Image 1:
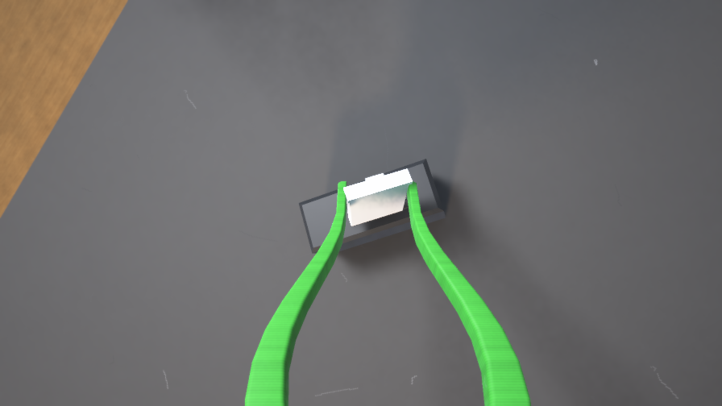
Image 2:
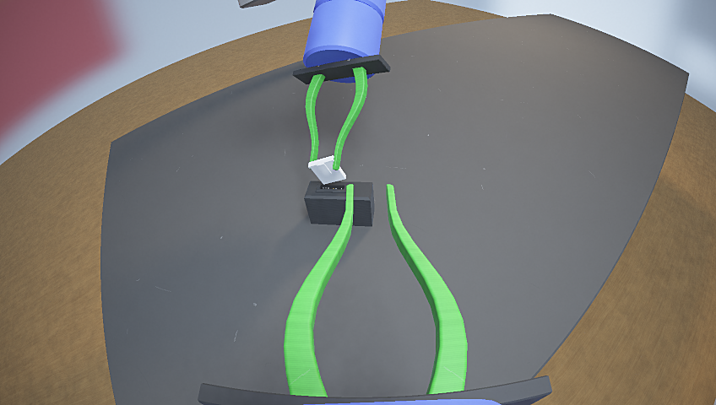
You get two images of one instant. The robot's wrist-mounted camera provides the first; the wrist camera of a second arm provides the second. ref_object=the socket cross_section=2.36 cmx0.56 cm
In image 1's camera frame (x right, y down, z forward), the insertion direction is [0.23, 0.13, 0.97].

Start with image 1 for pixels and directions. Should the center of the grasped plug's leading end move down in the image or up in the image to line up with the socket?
up
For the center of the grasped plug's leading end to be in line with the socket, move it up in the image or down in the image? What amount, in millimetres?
5.1 mm up
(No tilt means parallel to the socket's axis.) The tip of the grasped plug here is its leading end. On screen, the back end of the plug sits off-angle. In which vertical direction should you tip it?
Down
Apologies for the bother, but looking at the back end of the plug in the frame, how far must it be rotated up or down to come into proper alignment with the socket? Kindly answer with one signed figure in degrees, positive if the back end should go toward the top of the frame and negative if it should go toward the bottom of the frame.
-16.2°
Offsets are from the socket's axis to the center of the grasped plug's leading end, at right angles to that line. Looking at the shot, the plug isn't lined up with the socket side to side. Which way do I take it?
Right
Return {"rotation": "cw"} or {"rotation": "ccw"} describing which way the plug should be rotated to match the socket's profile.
{"rotation": "cw"}
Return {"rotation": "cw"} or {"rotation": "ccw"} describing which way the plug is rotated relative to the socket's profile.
{"rotation": "ccw"}
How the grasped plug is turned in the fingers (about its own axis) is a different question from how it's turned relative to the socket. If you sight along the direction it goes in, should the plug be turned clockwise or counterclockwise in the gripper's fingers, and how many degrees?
Clockwise, 18.3 degrees
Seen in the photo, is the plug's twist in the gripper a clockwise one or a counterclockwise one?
It's a counterclockwise twist.
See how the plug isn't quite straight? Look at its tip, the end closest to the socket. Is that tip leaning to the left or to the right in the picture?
Left
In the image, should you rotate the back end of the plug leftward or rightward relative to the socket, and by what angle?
Leftward, 12.6°
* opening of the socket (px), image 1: [379, 202]
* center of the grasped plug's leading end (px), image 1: [375, 213]
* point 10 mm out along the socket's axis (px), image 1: [375, 199]
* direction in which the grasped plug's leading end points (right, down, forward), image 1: [0.00, 0.40, 0.92]
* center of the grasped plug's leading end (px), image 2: [334, 179]
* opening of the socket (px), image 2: [332, 187]
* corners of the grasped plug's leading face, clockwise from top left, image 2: [324, 180], [345, 175], [345, 179], [323, 184]
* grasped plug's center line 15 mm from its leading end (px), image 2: [327, 170]
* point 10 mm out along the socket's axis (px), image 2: [330, 178]
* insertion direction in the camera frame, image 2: [0.08, 0.72, 0.69]
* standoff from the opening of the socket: 4.9 mm
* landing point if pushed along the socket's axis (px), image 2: [335, 183]
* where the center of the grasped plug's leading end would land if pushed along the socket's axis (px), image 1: [377, 214]
